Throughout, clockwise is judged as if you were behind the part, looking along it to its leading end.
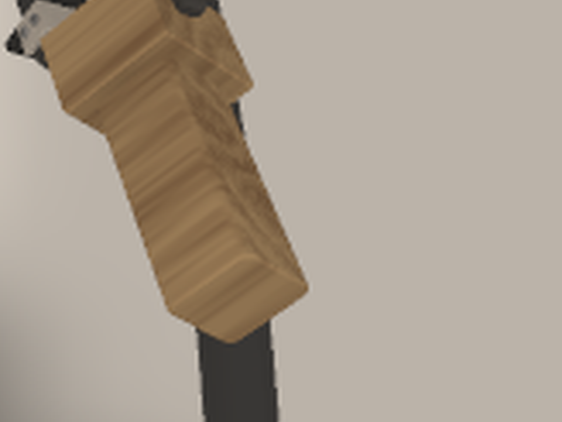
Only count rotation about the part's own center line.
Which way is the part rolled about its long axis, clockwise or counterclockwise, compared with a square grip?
Counterclockwise
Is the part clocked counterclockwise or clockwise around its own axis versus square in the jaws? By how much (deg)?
16 deg counterclockwise
